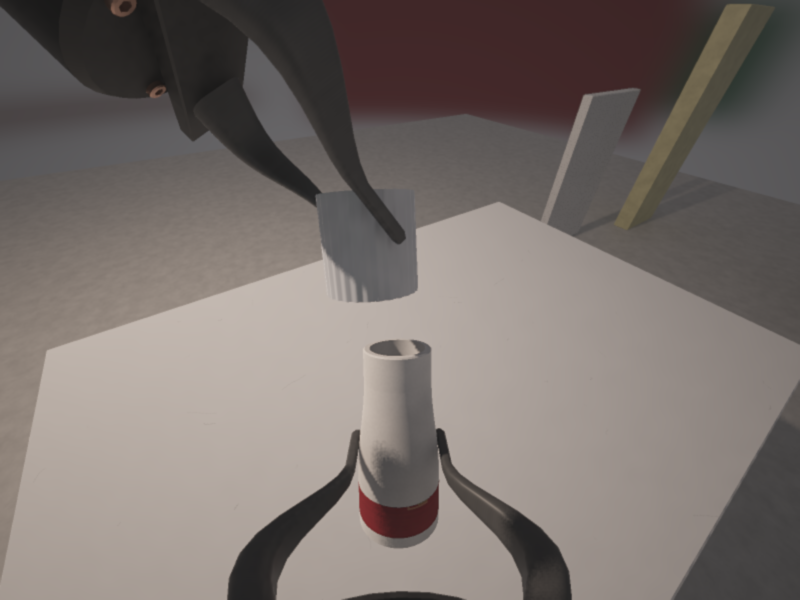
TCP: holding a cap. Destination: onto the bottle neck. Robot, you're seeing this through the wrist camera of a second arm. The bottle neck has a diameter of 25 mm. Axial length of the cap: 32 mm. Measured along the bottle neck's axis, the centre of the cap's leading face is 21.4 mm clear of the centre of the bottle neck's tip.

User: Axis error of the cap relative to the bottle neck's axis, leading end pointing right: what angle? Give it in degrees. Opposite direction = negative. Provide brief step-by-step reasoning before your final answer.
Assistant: Leading end at (373, 290)
20 mm back along its center line: (368, 230)
If it were straight, that would be at (371, 230)
The difference has a component of 2.9 px left
At about 3.04 px/mm, that's 2.9 / 3.04 = 1.0 mm
Its rear end leans asin(1.0 / 20) = 3° that way, so its leading end points right
Final answer: 3
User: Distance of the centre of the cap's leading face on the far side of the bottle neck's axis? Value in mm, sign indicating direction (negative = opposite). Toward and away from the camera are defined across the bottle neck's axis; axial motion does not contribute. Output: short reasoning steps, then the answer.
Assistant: Leading end at (373, 290), bottle neck at (397, 347)
Gap along the axis ≈ 21.4 mm
Pushed straight on, it lands at (374, 350)
Its miss has a component of 2.8 px closer to the camera
Scale that way ≈ 0.83 px/mm
Offset = 2.8 / 0.83 = 3.4 mm
Final answer: -3.4
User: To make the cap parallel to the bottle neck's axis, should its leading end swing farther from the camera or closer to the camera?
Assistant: Closer
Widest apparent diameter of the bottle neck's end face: 66 px
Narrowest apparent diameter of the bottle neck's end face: 19 px
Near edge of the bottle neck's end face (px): (398, 357)
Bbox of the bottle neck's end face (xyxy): [364, 338, 430, 357]
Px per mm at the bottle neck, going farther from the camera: 0.8
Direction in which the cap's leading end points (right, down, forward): [0.05, 0.96, 0.26]
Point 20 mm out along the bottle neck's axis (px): (396, 292)
